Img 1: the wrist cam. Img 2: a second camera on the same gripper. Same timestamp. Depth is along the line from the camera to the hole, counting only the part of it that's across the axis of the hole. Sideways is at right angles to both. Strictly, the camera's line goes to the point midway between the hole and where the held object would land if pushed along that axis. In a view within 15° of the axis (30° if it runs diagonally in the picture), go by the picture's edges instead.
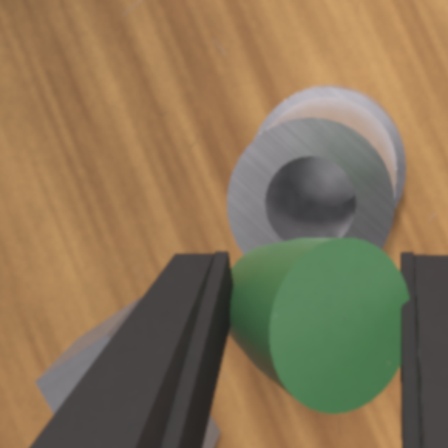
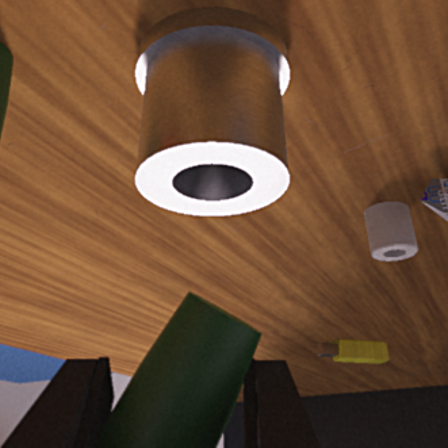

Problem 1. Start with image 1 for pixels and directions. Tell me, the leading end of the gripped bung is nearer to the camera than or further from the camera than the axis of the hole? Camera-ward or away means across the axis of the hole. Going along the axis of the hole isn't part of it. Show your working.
Image 1: tip at (268, 296), hole at (310, 202)
Image 2: tip at (225, 312), hole at (212, 183)
Let g be the gap along the axis, d the offset away from image 1's camera, and s the offset to the right in image 1
s ≈ 0.3 mm
In image 1 it looks 13.1 mm out along the axis: 0.31 g + 0.95 d = 13.1
In image 2 it looks 20.0 mm out along the axis: 0.89 g - 0.43 d - 0.18 s = 20.0
Solving: g = 25.2 mm, d = 5.6 mm
=> further
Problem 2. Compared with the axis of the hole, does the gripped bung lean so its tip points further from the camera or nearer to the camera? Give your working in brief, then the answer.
Tip at (268, 296)
20 mm back along its center line: (327, 316)
If it were straight, that would be at (229, 379)
The difference has a component of 83.5 px nearer to the camera
At about 9.49 px/mm, that's 83.5 / 9.49 = 8.8 mm
Its back end leans asin(8.8 / 20) = 26° that way, so its tip points further from the camera
=> further
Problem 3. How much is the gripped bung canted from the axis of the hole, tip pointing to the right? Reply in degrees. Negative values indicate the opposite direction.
-20
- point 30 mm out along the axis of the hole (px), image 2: (212, 350)
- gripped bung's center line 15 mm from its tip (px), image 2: (176, 405)
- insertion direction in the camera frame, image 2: [-0.02, -0.83, 0.56]
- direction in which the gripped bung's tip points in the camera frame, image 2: [0.48, -0.84, 0.26]
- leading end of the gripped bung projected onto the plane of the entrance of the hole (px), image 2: (223, 170)
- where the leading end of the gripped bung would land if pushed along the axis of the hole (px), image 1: (297, 232)
